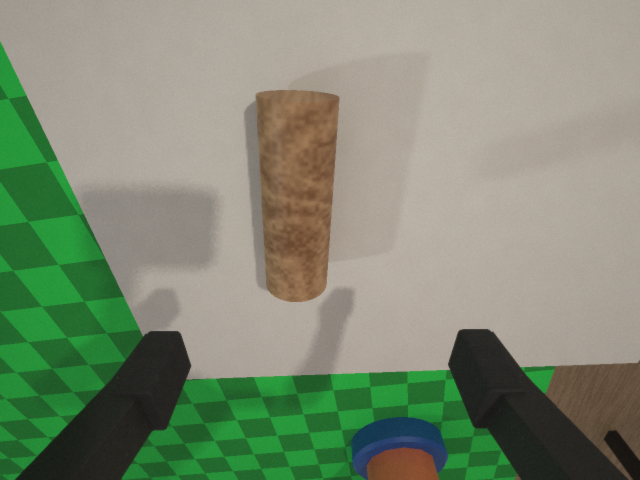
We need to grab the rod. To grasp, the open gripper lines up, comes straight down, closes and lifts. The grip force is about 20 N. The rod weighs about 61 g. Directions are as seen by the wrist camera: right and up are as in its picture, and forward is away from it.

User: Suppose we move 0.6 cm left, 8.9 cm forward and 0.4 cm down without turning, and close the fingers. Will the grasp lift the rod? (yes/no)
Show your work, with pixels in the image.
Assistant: Open fingertips: (236, 307) and (383, 306)
Their height above the table: 1.8 cm
Way in: clear.
Between the pads: nothing. They close 1.1 cm to the side of it.
Answer: no

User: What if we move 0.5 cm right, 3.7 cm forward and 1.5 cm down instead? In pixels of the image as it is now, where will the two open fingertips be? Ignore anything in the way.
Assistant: (230, 354) and (429, 352)

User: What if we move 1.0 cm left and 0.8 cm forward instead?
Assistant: (169, 341) and (416, 340)

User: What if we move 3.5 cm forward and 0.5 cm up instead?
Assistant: (218, 312) and (420, 310)

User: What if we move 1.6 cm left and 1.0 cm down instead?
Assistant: (140, 377) and (406, 375)

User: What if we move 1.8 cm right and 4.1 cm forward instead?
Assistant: (261, 320) and (455, 319)

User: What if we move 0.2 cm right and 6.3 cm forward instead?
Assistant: (239, 310) and (408, 309)

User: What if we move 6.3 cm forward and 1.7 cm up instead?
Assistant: (235, 277) and (404, 277)

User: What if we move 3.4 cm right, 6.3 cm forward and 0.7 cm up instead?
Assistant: (298, 296) and (467, 296)
